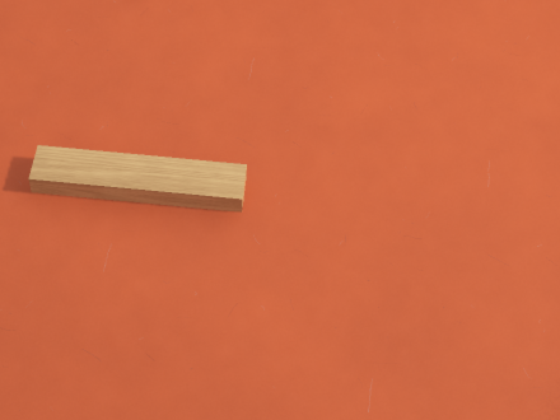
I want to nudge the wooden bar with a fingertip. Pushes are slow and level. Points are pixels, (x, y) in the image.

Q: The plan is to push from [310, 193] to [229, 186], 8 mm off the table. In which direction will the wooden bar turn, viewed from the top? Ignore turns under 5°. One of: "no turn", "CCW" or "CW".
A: no turn
